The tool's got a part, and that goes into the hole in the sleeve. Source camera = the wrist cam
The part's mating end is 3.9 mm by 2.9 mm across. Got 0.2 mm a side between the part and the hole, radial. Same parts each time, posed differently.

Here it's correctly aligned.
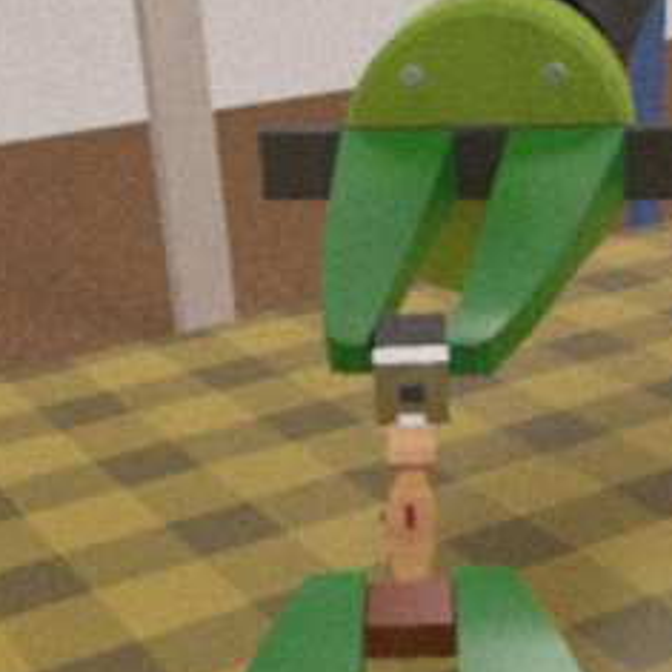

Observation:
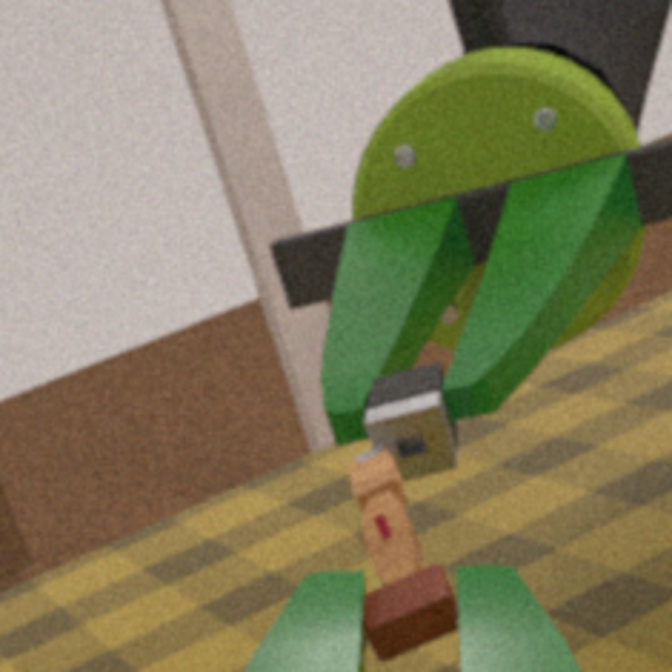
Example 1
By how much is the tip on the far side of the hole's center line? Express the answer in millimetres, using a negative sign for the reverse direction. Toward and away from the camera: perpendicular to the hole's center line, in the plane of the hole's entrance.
2.7

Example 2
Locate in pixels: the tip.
(370, 459)

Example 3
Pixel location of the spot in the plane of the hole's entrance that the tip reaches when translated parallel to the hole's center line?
(371, 458)

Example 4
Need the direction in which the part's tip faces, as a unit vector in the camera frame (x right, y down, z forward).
[-0.11, -0.38, 0.92]

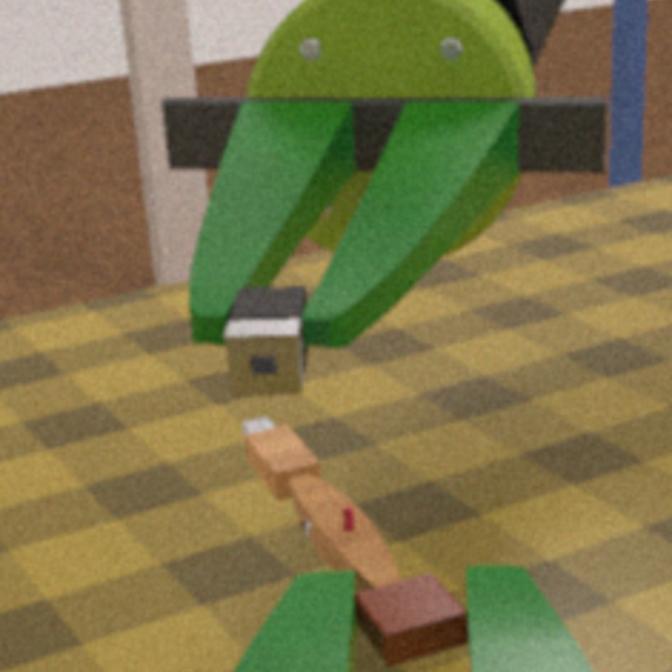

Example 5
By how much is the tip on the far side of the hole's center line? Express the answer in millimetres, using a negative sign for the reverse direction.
-1.4

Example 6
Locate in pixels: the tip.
(255, 428)

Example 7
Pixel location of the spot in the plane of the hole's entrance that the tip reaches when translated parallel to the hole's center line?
(270, 358)

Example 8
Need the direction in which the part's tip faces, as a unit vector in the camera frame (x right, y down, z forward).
[-0.41, -0.47, 0.78]
